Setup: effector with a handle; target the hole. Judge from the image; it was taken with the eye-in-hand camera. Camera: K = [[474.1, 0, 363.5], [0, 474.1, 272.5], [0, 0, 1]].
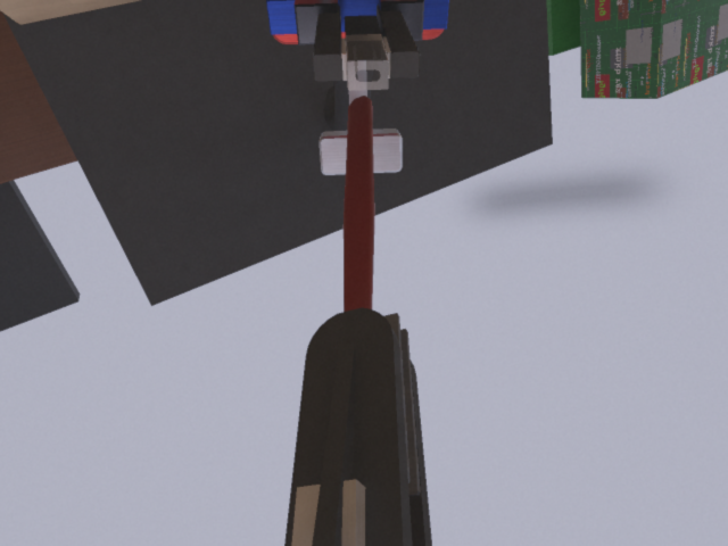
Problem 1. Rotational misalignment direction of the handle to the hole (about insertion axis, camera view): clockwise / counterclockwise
counterclockwise
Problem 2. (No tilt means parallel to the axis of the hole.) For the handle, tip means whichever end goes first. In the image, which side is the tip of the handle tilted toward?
Right
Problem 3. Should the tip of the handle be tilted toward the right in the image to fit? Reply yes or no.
no
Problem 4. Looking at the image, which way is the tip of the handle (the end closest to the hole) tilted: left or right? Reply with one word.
right
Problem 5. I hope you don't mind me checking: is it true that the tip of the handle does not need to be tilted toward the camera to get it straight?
Yes
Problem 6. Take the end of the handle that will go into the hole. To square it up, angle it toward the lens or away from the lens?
Away from the lens
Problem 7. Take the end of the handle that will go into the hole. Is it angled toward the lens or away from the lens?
Toward the lens
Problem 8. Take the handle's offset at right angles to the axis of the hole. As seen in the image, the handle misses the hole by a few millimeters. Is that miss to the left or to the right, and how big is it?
To the left, 4 mm
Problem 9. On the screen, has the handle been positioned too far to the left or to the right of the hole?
It has been positioned too far to the left.
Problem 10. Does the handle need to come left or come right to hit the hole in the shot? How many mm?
Right, 4 mm
